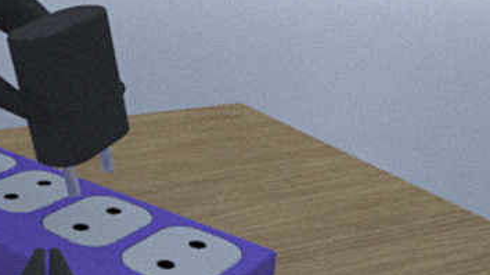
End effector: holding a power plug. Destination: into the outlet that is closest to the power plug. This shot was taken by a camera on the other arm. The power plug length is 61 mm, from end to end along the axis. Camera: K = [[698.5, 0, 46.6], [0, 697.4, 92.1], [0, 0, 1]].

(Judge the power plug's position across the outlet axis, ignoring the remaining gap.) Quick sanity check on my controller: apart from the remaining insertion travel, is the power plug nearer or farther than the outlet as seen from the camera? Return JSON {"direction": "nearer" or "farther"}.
{"direction": "nearer"}
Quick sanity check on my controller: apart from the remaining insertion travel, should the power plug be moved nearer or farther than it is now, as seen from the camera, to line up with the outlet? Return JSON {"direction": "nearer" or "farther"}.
{"direction": "farther"}
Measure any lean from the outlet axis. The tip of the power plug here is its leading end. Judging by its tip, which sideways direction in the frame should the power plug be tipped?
Left
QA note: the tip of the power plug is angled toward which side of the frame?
Right
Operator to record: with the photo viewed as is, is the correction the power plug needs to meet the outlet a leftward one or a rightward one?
Rightward
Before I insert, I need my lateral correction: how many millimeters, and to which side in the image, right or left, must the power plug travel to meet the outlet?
2 mm, right
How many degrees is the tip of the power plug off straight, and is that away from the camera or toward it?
4°, away from the camera
